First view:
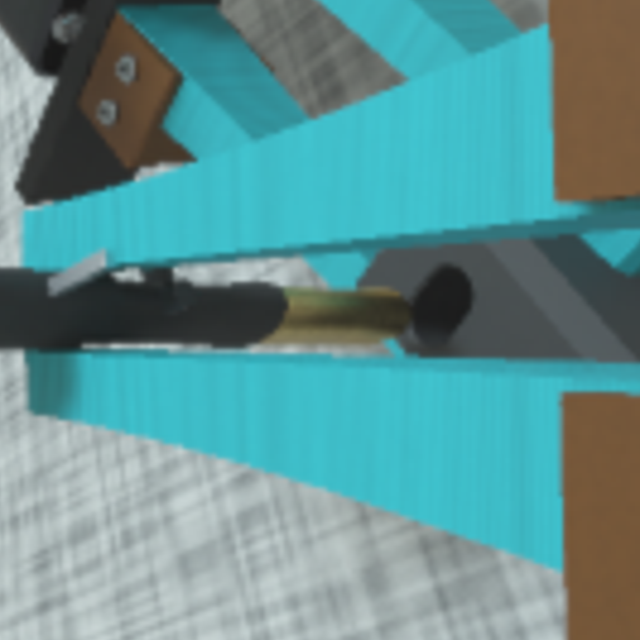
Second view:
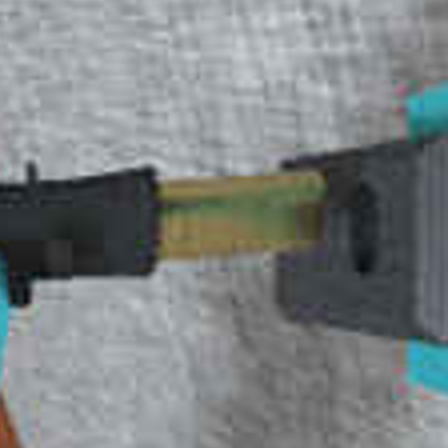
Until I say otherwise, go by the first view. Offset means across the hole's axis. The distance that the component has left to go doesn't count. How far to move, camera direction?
2 mm toward the camera.
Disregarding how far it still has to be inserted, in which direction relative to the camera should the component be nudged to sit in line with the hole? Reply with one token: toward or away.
toward
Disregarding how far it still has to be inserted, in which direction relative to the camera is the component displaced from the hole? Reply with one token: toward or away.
away
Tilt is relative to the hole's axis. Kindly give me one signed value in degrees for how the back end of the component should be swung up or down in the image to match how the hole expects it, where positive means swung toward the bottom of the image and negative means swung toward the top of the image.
+2°
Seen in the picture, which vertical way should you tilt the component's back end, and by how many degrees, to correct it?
Down, 2°
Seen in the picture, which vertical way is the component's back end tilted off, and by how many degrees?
Up, 2°
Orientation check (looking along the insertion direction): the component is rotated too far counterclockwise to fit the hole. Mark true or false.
False
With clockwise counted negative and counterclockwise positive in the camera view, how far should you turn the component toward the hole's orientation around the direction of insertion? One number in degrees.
+28°
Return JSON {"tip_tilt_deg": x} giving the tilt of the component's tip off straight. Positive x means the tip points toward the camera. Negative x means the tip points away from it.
{"tip_tilt_deg": -4}
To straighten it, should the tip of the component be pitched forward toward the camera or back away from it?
The tip should be pitched forward toward the camera.
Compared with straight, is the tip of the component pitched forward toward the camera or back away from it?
The tip is pitched back away from the camera.
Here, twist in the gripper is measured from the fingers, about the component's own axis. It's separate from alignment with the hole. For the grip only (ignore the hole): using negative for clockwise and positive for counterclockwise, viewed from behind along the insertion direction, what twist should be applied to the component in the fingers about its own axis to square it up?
-15°
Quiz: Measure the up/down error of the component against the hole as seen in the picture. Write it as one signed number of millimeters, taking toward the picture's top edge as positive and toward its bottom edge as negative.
-1 mm
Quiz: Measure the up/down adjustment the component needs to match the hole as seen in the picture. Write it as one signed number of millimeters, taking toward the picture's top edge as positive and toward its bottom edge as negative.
+1 mm
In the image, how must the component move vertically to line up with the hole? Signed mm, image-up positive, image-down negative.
+1 mm
